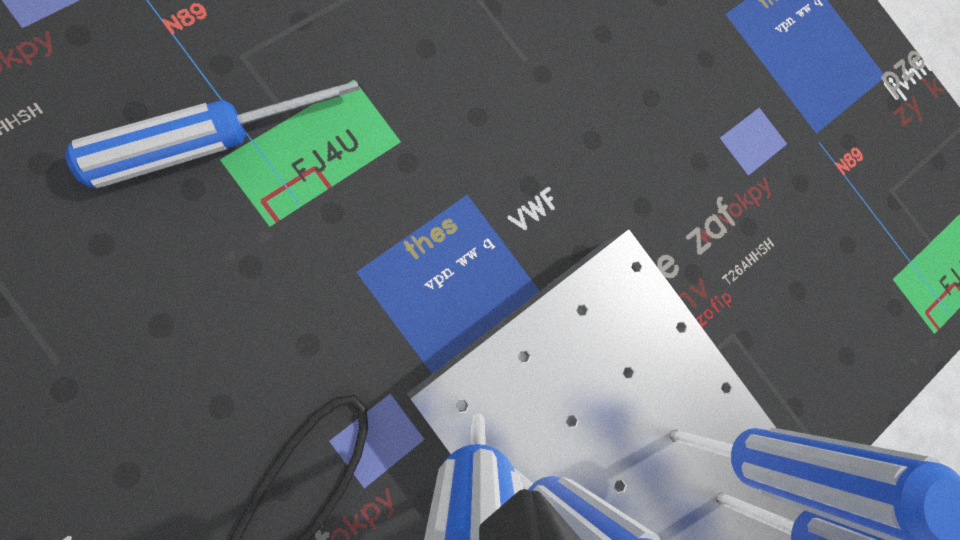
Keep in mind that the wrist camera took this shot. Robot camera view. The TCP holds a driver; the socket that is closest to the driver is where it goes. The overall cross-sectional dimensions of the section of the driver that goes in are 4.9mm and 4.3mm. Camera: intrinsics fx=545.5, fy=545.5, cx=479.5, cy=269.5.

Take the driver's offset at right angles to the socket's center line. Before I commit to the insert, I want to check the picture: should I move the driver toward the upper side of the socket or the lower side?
Move it toward the upper side in the picture.

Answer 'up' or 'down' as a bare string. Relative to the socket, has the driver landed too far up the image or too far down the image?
down

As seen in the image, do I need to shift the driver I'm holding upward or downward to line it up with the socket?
upward

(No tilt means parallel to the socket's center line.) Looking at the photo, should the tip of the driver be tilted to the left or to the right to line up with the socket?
To the left.

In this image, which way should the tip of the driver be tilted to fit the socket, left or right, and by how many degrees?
Left, 10 degrees

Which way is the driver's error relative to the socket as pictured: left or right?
Right

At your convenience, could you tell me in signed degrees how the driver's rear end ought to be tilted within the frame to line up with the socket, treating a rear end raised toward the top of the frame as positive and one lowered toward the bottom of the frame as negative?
+9°
